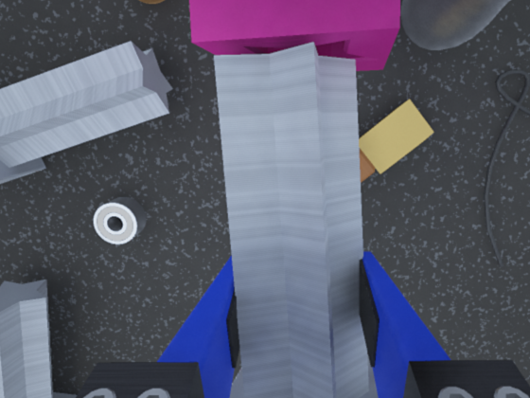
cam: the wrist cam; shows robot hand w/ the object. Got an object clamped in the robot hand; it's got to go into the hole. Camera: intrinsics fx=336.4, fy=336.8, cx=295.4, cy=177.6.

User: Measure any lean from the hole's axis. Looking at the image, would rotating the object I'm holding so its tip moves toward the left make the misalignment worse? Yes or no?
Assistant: Yes
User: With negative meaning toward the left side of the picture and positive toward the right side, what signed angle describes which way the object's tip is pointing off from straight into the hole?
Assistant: -3°
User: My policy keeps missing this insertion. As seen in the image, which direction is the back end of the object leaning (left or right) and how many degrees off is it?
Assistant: Right, 3 degrees
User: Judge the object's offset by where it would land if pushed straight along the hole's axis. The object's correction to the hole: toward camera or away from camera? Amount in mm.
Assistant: Away from camera, 8.9 mm.
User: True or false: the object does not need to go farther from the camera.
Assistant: False
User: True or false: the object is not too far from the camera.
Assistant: True
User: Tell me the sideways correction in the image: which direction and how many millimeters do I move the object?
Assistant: Right, 7.0 mm
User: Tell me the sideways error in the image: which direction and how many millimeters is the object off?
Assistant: Left, 7.0 mm
